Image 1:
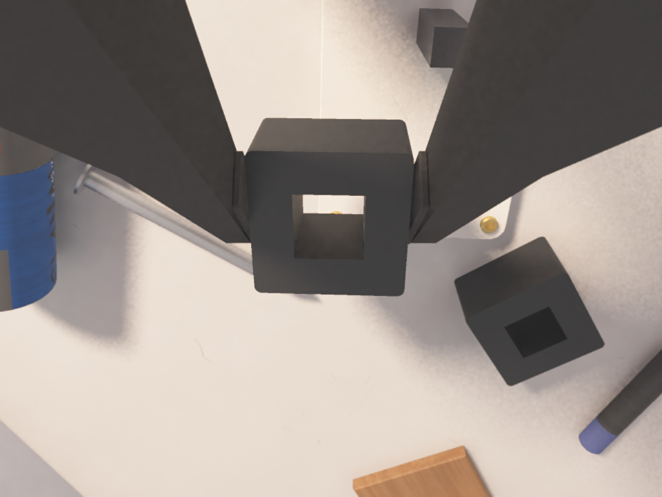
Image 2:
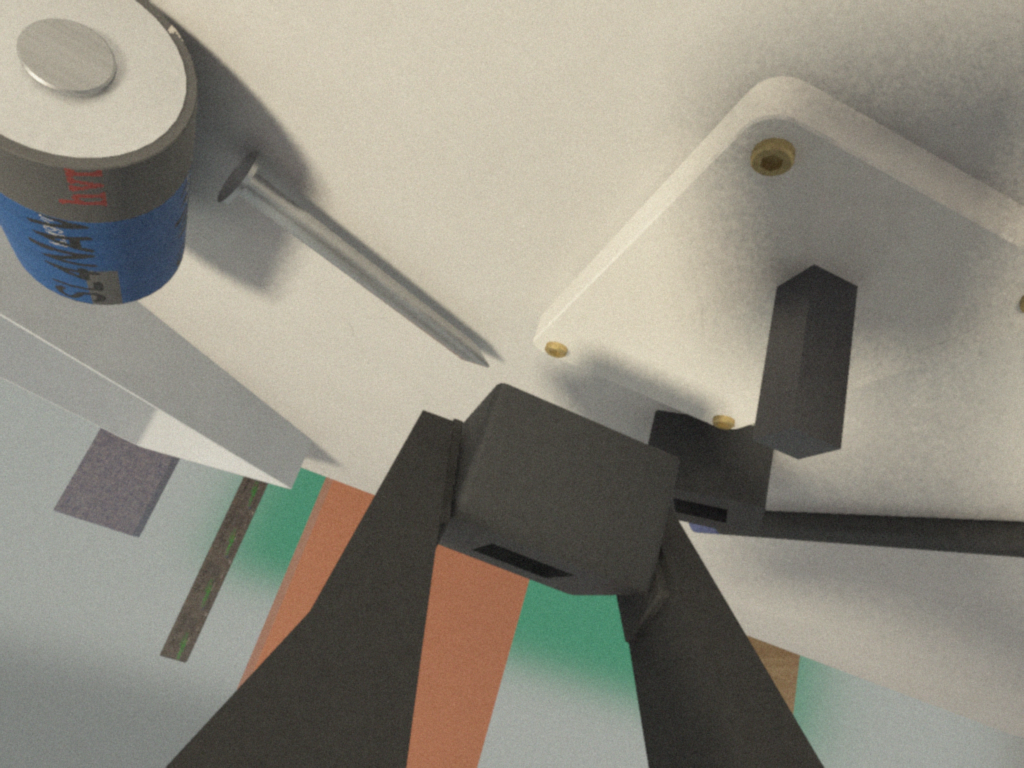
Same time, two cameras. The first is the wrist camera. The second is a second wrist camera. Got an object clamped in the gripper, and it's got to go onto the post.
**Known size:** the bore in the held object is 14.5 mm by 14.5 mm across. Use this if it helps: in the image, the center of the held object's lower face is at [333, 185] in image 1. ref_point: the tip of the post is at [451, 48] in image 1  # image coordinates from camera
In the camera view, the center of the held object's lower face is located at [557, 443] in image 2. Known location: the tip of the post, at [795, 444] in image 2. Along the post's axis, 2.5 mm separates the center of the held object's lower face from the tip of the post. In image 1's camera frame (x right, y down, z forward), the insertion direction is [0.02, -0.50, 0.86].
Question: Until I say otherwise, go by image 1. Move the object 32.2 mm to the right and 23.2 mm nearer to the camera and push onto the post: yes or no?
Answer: Yes. It's already straight, so go ahead.
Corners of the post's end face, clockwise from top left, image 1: [434, 26], [474, 28], [468, 68], [430, 67]
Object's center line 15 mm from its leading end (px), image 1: [330, 213]
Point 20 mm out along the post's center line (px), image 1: [469, 70]
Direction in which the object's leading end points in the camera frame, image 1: [0.05, -0.49, 0.87]
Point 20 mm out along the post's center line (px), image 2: [776, 583]
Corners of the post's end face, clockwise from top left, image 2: [752, 439], [791, 427], [841, 449], [798, 459]
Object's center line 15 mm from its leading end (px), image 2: [533, 522]
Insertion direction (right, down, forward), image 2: [0.29, -0.88, 0.37]
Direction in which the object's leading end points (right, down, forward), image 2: [0.31, -0.87, 0.39]
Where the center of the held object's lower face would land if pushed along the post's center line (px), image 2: [561, 430]
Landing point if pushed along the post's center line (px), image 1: [333, 181]
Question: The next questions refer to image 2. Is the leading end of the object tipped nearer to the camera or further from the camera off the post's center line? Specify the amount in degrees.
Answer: Further, 1 degree
